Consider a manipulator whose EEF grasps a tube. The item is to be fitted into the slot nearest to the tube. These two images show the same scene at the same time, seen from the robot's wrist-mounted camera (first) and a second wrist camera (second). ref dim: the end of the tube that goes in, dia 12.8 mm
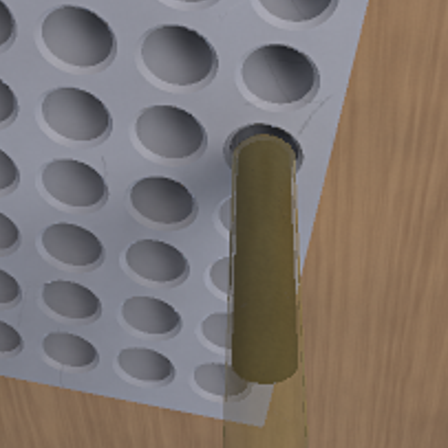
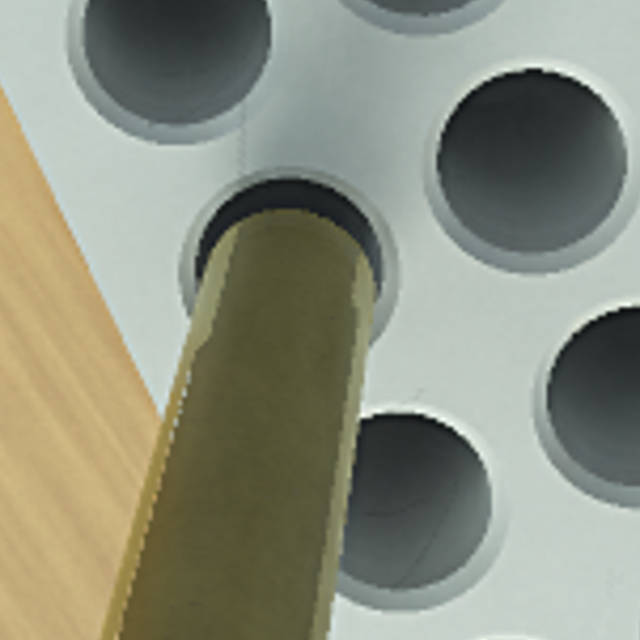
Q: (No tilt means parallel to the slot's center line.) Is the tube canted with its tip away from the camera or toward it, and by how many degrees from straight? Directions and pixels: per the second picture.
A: Tip toward the camera, 4°
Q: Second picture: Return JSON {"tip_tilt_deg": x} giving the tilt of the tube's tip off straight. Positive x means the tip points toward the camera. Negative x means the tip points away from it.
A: {"tip_tilt_deg": 4}
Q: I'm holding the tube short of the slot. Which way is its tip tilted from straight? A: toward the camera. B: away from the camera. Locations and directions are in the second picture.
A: A
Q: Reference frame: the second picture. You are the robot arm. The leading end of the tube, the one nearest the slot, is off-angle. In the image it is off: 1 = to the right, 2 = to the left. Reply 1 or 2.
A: 1
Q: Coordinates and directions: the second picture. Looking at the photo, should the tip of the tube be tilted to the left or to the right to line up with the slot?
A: To the left.
